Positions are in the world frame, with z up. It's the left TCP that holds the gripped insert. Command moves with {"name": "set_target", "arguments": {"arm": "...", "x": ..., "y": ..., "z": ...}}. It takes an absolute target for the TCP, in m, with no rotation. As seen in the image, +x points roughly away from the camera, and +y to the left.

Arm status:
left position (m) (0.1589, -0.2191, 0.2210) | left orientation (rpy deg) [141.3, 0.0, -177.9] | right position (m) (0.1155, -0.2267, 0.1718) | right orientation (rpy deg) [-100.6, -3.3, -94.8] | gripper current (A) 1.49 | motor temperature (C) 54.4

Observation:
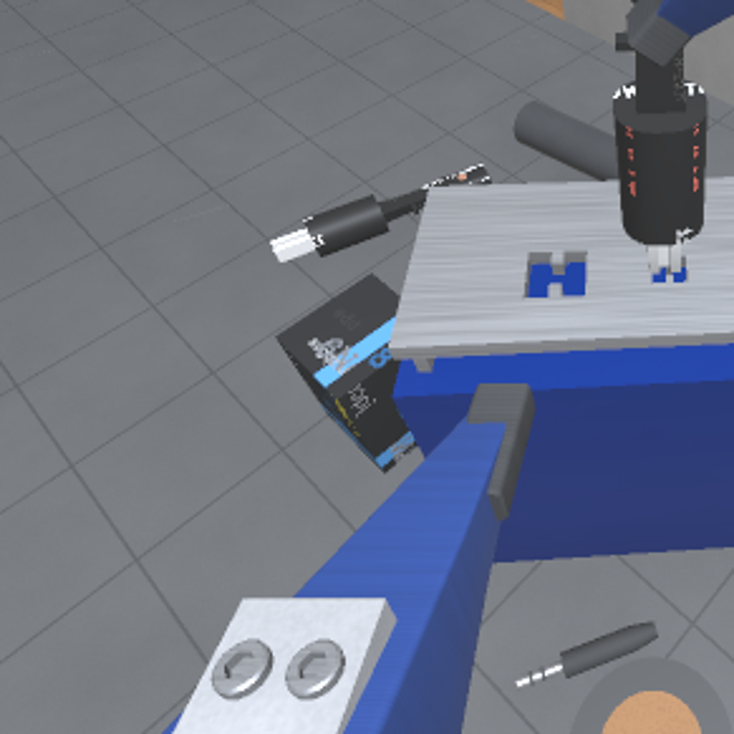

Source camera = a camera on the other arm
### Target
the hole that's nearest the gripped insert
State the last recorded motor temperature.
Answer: 54.4 C

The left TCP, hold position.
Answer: {"name": "set_target", "arguments": {"arm": "left", "x": 0.1589, "y": -0.2191, "z": 0.2210}}

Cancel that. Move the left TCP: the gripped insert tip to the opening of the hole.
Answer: {"name": "set_target", "arguments": {"arm": "left", "x": 0.1589, "y": -0.2203, "z": 0.2184}}
